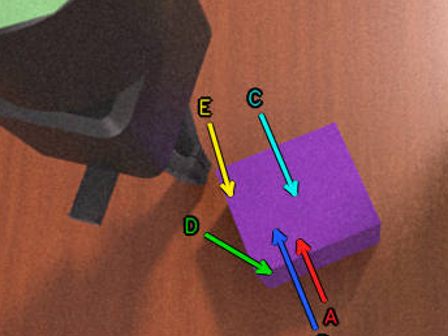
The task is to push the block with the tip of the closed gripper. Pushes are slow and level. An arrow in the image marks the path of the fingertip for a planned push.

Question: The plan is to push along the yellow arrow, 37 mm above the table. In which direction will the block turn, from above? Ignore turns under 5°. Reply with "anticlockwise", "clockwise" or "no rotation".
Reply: anticlockwise
